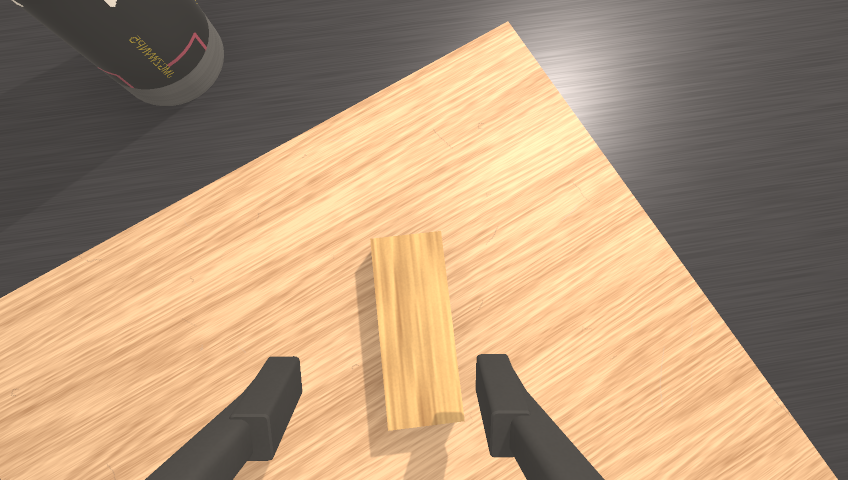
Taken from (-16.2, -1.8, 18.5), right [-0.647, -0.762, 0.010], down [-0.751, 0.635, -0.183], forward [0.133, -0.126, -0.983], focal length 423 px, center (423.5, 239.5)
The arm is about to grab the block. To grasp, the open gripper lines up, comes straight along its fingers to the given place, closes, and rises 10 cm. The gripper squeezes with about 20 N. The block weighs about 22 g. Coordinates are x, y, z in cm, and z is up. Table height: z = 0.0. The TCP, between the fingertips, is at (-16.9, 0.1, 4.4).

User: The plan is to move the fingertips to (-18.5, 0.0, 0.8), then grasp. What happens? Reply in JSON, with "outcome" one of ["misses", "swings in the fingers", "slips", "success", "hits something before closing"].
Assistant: {"outcome": "success"}
